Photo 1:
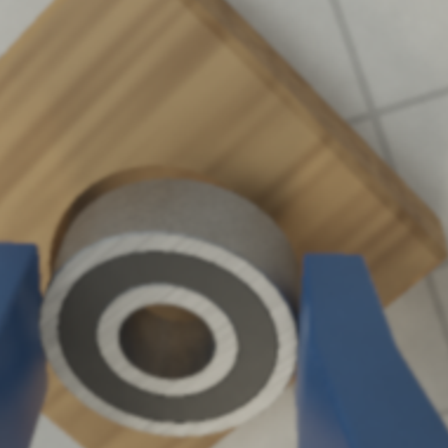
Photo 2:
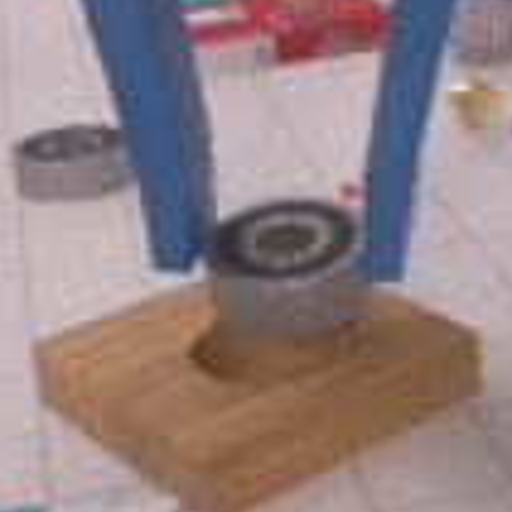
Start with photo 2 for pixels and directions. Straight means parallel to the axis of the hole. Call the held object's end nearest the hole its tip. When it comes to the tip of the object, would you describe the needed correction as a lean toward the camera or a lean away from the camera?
Toward
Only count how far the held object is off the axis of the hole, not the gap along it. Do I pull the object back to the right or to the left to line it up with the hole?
left
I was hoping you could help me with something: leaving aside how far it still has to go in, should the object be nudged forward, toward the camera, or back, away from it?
forward
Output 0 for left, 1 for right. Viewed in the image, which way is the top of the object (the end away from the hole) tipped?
0
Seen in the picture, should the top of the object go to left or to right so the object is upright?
right
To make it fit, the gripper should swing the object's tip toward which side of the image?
Left
